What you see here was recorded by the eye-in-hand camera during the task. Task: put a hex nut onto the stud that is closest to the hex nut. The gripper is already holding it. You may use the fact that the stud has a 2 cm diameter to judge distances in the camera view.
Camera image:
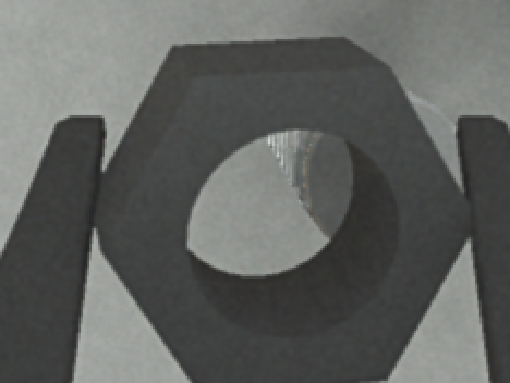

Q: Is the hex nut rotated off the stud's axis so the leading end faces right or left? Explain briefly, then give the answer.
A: Leading end at [260, 185]
10 mm back along its center line: [280, 213]
If it were straight, that would be at [266, 199]
The difference has a component of 13.9 px right
At about 9.93 px/mm, that's 13.9 / 9.93 = 1.4 mm
Its back end leans asin(1.4 / 10) = 8° that way, so its leading end points left
Final answer: left

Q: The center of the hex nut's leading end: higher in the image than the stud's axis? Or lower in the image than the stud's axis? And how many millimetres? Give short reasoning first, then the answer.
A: Leading end at [260, 185], stud at [388, 178]
Gap along the axis ≈ 3.7 mm
Pushed straight on, it lands at [258, 180]
Its miss has a component of 0.8 px down in the image
Scale that way ≈ 8.87 px/mm
Offset = 0.8 / 8.87 = 0.1 mm
Final answer: 0.1 mm lower

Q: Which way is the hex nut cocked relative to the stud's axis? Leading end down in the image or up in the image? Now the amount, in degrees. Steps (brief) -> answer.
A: Leading end at [260, 185]
10 mm back along its center line: [280, 213]
If it were straight, that would be at [266, 199]
The difference has a component of 14.2 px down in the image
At about 9.86 px/mm, that's 14.2 / 9.86 = 1.4 mm
Its back end leans asin(1.4 / 10) = 8° that way, so its leading end points up in the image
Final answer: 8 deg up

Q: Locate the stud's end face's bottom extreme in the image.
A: [388, 257]

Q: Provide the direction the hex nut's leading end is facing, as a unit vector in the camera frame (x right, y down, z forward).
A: [-0.21, -0.20, 0.96]

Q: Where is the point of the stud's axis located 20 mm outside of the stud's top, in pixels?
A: [421, 207]
